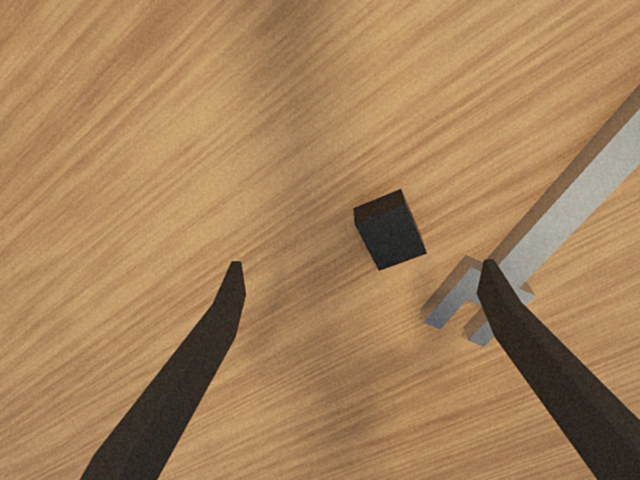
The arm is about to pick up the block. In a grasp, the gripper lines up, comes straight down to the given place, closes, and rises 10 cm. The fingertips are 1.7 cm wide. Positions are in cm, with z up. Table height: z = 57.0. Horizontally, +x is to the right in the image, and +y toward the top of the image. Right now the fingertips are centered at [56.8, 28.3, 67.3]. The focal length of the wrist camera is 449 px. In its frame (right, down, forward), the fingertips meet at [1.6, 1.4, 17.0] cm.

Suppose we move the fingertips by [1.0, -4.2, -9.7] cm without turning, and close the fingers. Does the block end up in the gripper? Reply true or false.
true

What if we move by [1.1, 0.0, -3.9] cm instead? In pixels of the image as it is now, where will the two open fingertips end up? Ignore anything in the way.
[281, 225] and [480, 223]

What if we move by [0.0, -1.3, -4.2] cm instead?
[261, 244] and [449, 243]
